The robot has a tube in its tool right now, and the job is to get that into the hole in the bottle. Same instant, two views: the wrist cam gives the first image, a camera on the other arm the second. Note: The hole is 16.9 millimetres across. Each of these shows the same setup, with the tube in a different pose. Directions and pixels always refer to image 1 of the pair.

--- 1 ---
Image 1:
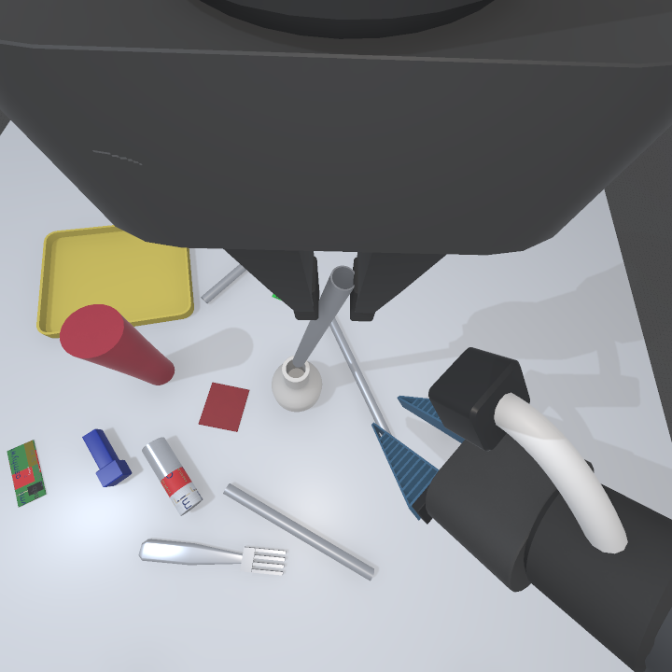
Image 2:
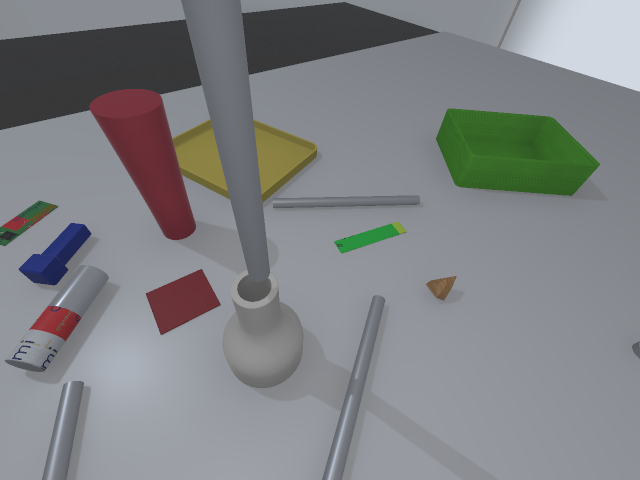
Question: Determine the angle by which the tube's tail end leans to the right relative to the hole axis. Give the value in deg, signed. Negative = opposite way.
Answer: 6.5
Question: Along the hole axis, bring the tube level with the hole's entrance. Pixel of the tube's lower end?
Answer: (298, 365)

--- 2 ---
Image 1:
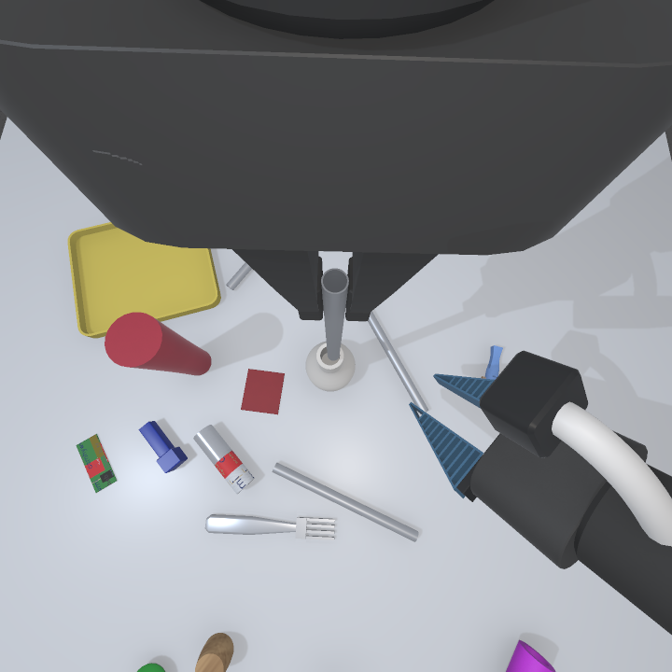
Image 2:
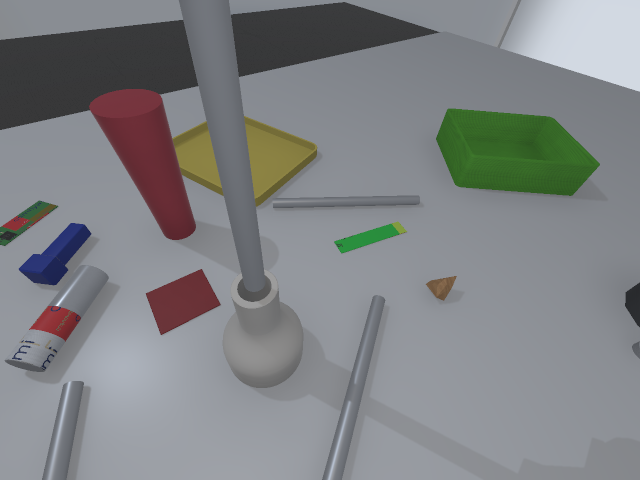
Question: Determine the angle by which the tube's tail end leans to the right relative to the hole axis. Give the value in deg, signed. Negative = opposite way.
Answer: 0.0
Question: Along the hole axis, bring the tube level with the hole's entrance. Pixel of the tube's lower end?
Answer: (333, 356)

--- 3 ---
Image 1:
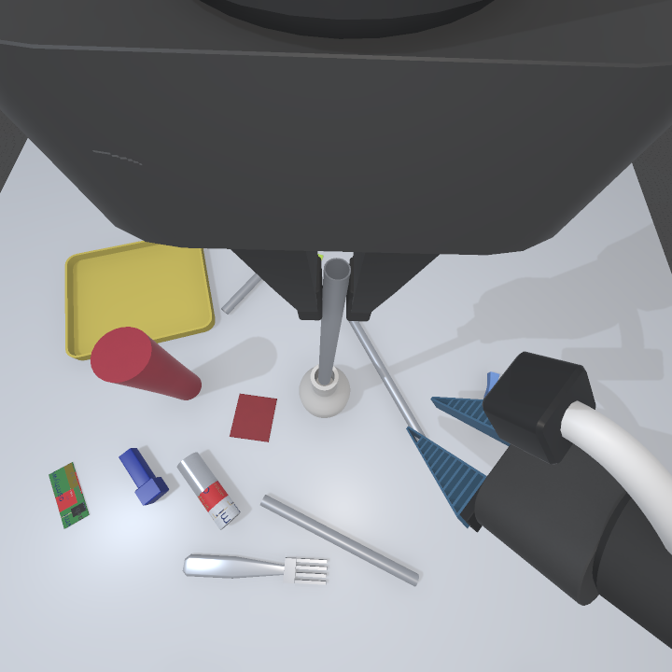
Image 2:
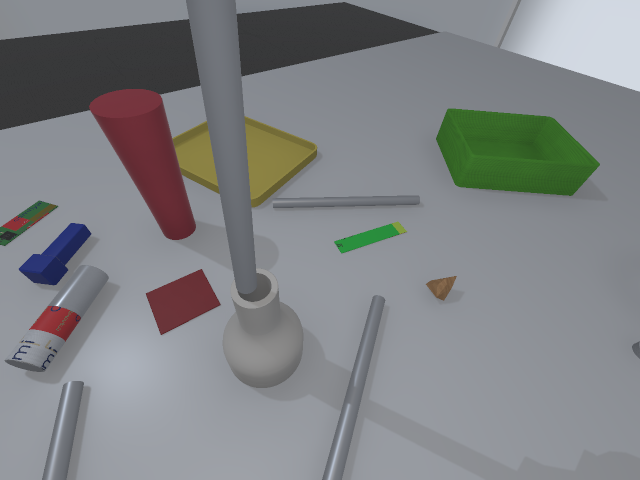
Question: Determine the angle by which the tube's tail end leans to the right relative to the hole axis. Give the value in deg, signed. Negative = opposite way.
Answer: 1.9
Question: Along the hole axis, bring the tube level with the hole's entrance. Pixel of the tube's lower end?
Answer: (324, 380)
